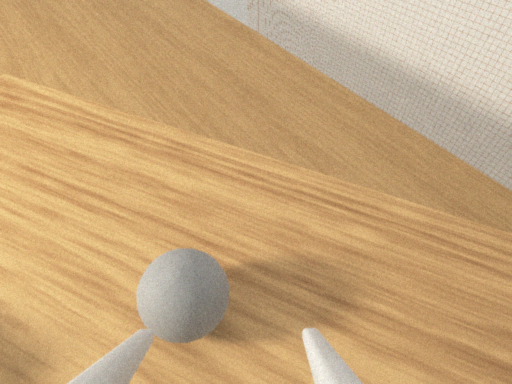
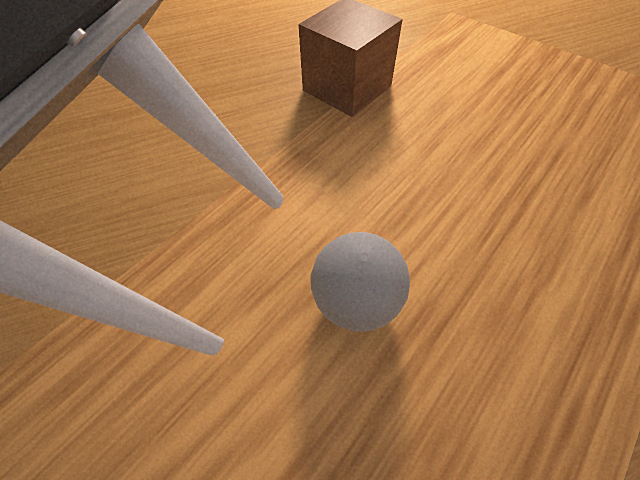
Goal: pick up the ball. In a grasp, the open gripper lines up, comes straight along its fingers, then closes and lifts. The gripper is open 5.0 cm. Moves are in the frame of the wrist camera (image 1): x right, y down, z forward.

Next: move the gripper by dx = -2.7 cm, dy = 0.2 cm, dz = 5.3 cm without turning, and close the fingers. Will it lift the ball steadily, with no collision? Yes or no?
Yes

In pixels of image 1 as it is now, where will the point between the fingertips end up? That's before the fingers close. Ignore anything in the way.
(181, 293)

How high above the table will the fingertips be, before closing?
2.8 cm

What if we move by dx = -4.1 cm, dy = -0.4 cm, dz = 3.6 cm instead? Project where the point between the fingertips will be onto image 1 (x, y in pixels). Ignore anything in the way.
(141, 292)
